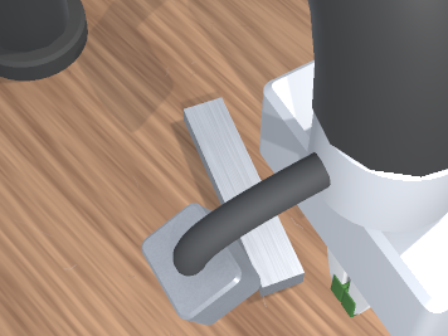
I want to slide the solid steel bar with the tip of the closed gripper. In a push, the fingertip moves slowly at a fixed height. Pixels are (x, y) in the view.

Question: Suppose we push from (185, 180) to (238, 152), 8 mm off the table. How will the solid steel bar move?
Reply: It slides, and turns clockwise by about 20° (seen from above).
